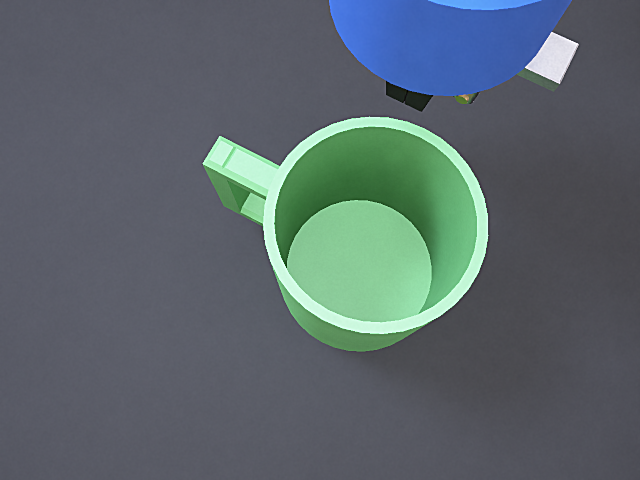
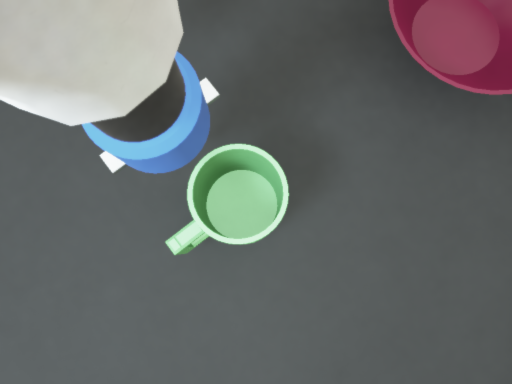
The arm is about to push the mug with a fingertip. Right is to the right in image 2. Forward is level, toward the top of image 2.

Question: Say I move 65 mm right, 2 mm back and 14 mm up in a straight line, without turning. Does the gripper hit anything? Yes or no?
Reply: Yes
